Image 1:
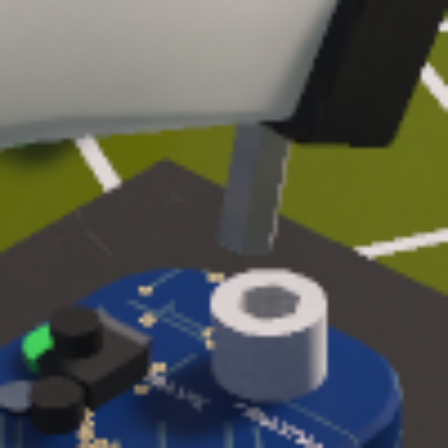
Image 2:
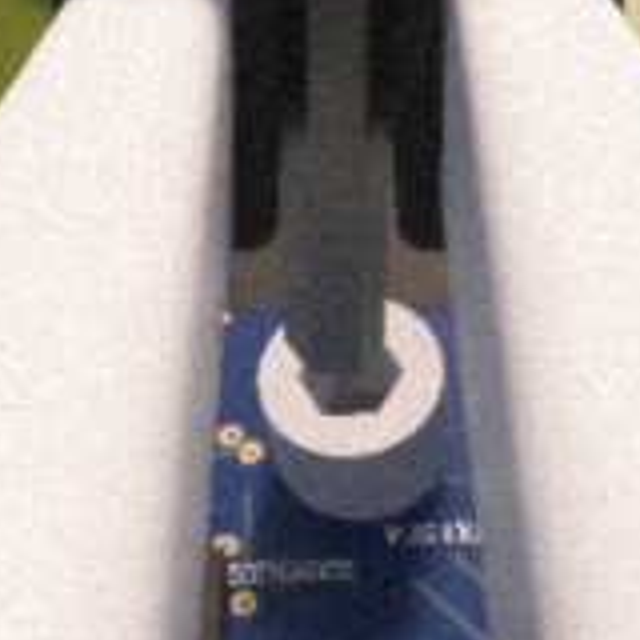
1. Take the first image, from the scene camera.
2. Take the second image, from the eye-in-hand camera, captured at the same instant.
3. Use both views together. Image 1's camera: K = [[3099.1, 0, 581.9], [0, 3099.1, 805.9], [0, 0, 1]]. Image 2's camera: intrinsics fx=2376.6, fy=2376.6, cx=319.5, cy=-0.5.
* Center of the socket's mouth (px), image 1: [268, 302]
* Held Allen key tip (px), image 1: [245, 243]
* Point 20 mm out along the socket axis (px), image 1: [264, 139]
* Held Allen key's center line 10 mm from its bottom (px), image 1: [259, 160]
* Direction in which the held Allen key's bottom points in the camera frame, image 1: [-0.22, 0.74, 0.64]
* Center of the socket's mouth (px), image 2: [350, 373]
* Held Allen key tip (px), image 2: [334, 344]
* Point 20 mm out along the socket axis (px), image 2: [316, 197]
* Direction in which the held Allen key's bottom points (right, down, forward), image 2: [0.00, 0.75, 0.67]
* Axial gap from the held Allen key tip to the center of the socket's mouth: 9 mm
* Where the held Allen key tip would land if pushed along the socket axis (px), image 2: [349, 418]
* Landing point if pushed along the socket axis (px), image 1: [247, 315]
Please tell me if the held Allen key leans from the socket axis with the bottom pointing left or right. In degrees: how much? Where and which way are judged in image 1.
10 deg left
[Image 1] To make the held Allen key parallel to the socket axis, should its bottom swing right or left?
Right
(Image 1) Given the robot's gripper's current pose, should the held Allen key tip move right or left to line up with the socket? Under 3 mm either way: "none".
none
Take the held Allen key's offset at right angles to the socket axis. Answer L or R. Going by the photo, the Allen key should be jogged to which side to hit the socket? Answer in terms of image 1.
R
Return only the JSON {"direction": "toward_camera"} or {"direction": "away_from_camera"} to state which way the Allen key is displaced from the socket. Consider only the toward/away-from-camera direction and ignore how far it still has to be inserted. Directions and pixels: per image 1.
{"direction": "toward_camera"}
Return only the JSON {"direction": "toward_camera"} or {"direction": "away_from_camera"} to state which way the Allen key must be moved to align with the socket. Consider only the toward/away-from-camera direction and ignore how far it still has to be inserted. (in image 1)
{"direction": "away_from_camera"}
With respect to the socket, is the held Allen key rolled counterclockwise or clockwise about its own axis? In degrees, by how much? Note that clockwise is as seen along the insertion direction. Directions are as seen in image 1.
2 deg counterclockwise
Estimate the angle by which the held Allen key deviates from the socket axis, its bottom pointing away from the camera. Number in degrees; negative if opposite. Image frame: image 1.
-2
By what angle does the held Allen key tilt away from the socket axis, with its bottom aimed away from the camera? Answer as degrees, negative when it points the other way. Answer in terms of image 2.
-7
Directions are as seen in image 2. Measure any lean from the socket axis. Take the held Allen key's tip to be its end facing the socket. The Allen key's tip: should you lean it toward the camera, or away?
away
